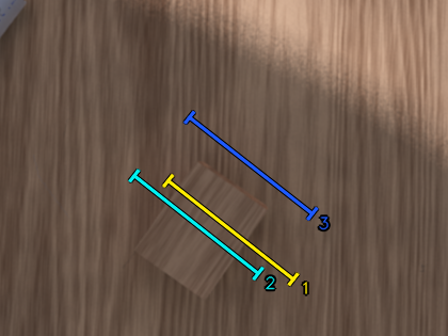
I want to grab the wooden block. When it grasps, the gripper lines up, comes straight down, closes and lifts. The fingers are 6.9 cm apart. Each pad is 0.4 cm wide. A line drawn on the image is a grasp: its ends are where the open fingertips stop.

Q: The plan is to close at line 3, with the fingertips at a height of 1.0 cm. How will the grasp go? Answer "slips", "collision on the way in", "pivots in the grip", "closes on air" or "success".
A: closes on air
